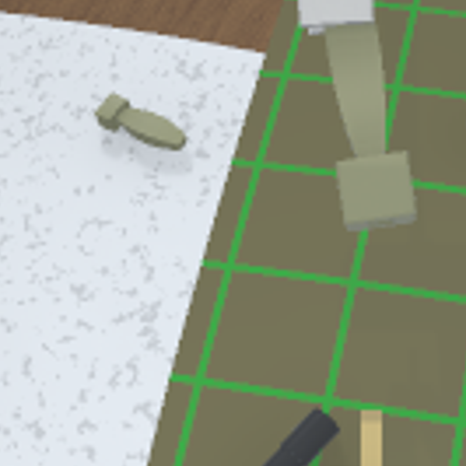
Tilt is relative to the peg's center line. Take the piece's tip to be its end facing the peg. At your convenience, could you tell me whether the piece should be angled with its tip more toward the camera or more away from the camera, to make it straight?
Away

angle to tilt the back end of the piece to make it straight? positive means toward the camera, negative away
+13.6°

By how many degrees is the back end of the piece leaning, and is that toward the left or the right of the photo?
8.8°, toward the left.

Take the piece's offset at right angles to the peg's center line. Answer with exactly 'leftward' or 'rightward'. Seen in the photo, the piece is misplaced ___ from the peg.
rightward
